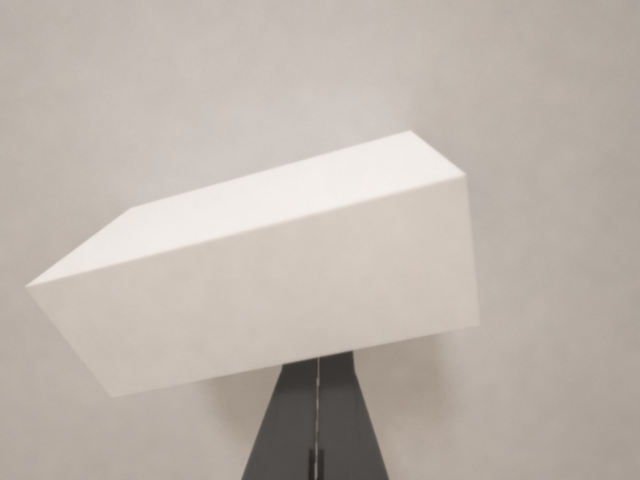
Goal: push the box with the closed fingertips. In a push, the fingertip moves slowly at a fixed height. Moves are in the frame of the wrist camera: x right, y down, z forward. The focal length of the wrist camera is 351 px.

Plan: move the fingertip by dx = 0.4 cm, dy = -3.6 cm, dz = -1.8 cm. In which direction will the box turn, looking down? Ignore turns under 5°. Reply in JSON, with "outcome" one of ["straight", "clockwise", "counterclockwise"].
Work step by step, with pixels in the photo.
The push goes from (318, 344) to (334, 230).
In the photo, it goes mostly up.
The center of mass is at (271, 255). Projected to the push's height, it's at (277, 232).
The push's line passes right of the center of mass.
Pushing up, right of the center of mass, turns it counterclockwise.
Answer: {"outcome": "counterclockwise"}

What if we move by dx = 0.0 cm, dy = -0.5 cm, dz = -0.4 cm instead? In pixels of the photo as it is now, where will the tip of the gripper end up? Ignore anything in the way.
(318, 332)

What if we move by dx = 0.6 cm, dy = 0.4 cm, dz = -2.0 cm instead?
(343, 383)
